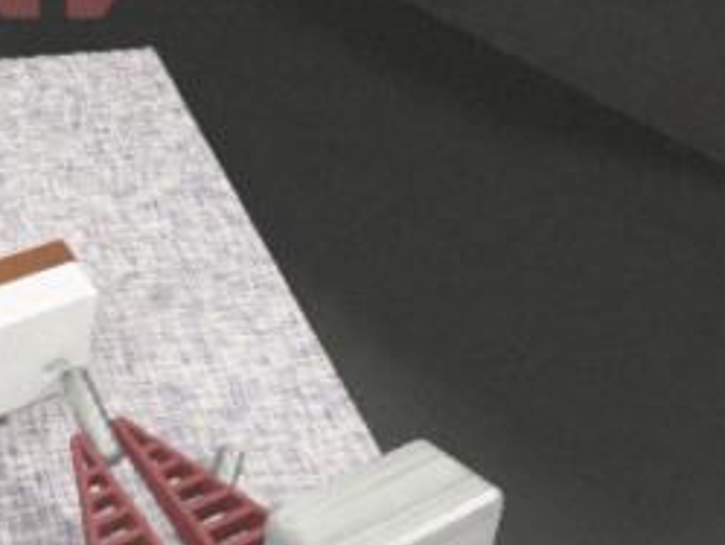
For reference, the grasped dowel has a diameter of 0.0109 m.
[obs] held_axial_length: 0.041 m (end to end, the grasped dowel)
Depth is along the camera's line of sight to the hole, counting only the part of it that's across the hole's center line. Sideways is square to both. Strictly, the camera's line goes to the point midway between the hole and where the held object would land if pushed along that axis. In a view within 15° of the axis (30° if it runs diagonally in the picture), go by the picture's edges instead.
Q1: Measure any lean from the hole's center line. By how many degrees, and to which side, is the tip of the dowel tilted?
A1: 8° to the right
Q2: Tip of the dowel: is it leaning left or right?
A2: Right.
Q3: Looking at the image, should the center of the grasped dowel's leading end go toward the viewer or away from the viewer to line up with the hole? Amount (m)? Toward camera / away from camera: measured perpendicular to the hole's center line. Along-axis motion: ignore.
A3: 0.0074 m toward
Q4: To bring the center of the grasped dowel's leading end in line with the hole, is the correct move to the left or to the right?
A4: left
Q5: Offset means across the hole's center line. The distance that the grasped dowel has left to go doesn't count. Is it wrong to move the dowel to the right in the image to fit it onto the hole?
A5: Yes
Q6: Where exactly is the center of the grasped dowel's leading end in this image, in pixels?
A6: (71, 373)
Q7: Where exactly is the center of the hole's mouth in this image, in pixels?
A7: (55, 368)
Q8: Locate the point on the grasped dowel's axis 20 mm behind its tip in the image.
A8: (90, 414)
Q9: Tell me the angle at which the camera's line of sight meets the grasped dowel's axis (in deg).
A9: 55
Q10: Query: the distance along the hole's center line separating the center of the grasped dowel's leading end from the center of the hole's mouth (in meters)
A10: 0.0008
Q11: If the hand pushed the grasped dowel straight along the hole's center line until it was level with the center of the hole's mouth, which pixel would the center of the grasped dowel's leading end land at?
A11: (70, 371)
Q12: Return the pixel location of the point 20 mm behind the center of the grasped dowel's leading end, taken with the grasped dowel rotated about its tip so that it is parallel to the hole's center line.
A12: (98, 412)
